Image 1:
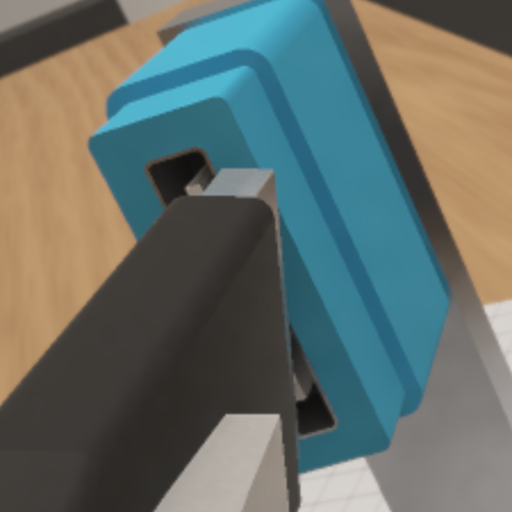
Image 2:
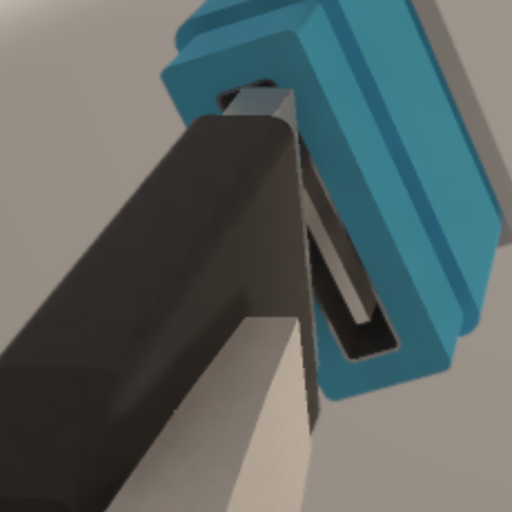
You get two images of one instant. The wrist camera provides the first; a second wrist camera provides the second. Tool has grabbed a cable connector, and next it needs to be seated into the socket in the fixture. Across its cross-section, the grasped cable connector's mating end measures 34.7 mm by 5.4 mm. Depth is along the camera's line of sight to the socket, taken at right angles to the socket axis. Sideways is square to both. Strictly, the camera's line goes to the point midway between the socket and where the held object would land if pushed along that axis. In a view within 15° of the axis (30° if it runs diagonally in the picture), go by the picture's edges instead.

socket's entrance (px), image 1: (245, 300)
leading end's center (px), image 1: (263, 316)
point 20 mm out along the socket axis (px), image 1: (171, 422)
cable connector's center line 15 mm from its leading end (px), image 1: (212, 408)
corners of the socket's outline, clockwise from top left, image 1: (146, 166), (200, 148), (336, 425), (286, 439)
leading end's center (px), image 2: (283, 231)
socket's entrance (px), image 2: (312, 226)
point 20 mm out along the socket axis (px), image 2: (249, 348)
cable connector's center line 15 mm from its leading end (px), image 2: (233, 321)
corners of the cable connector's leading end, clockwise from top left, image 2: (242, 86), (294, 87), (320, 364), (272, 363)
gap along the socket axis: 2.0 mm
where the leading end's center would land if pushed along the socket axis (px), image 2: (288, 221)
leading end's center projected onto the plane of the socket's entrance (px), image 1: (269, 306)
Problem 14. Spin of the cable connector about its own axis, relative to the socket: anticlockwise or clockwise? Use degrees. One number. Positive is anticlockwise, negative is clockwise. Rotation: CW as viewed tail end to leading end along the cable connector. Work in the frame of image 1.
-19
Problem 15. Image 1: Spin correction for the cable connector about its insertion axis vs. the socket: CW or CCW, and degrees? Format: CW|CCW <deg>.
CCW 19
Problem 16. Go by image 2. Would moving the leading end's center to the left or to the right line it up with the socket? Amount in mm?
2.5 mm right
